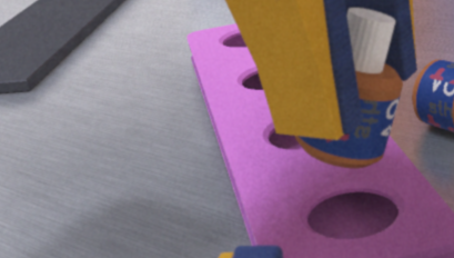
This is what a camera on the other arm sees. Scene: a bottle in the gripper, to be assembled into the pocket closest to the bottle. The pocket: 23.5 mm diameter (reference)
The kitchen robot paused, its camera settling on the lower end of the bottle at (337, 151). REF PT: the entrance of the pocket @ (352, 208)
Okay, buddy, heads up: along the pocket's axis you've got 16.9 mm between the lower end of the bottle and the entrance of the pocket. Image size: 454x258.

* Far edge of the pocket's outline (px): (349, 185)
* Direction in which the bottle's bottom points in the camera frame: [-0.23, 0.91, 0.35]
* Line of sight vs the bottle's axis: 67.7°
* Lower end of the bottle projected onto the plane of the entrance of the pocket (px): (344, 210)
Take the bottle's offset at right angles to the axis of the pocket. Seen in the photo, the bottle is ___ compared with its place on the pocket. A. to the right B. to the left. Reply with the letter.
B
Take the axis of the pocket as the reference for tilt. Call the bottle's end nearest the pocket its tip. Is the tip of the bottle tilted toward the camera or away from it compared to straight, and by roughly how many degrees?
Toward the camera, 4.3°
